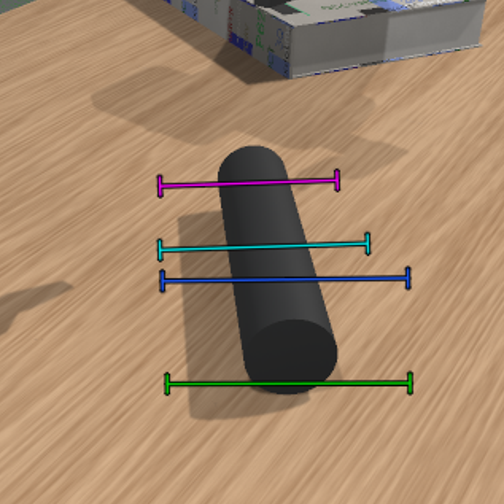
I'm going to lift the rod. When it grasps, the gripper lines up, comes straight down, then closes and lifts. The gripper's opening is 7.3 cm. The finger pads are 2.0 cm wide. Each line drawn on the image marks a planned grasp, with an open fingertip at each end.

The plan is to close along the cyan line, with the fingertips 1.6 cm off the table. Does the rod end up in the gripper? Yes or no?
Yes
